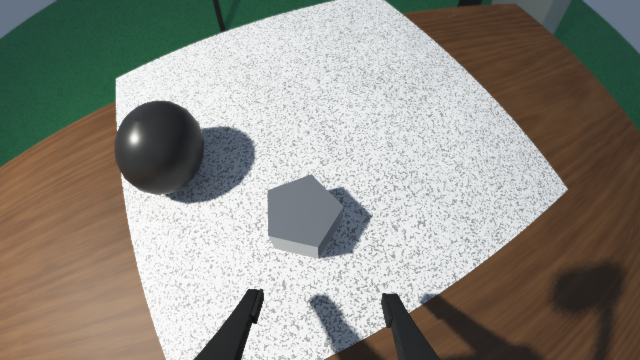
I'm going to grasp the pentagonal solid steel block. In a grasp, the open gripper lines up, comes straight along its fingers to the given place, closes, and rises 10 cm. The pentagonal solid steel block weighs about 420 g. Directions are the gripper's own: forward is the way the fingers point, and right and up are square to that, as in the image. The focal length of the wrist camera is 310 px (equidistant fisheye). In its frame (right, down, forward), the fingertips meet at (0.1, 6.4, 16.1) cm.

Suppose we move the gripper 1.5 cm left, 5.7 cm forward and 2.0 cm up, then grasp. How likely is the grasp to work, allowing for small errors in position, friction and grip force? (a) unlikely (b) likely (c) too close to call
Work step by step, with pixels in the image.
Open fingertips: (257, 219) and (351, 223)
Their height above the table: 1.7 cm
Way in: clear.
The fingers overlap it by 2.1 cm from their tips.
Width at the pads: 4.6 cm
Once gripped, the pads press on it about 20° from head-on.
Weight: about 420 g
Center of mass: (302, 218)
The pads can hold that.
Answer: b

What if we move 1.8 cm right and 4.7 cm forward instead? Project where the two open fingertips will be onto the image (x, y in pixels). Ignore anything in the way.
(303, 254) and (397, 256)

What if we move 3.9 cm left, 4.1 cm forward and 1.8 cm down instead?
(223, 275) and (314, 281)
